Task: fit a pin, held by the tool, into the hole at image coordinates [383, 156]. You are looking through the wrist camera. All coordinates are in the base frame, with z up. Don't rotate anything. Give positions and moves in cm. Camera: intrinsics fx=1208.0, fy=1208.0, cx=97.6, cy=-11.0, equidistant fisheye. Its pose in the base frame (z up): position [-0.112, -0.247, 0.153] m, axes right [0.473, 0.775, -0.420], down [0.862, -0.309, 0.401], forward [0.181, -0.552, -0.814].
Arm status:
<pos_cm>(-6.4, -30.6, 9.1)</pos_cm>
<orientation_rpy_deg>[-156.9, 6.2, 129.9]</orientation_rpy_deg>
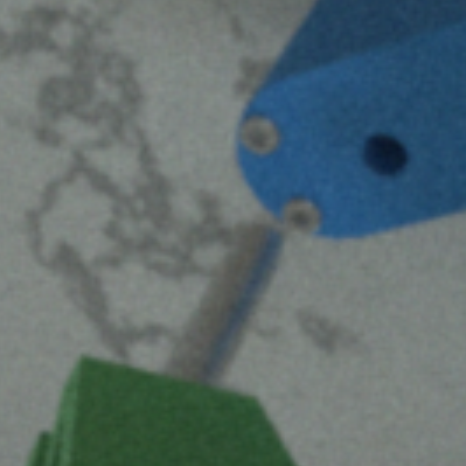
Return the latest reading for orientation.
[-156.9, 6.2, 129.9]
